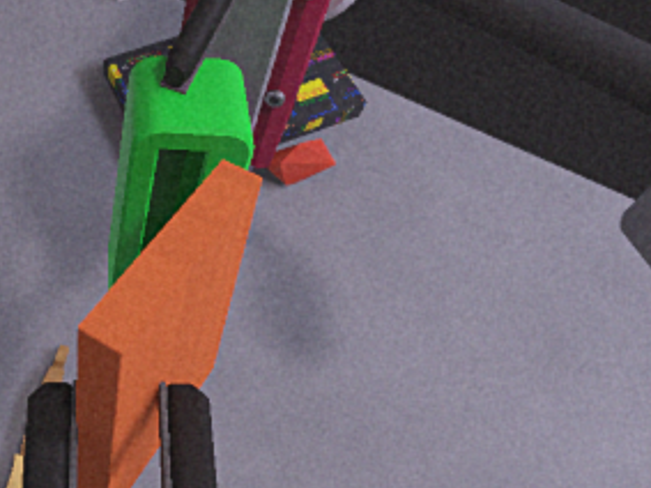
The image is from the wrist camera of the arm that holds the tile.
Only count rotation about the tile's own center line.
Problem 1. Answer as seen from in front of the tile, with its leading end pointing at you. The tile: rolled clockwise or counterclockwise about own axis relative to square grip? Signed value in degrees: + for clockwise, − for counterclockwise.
-2
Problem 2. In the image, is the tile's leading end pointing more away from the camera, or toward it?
Away
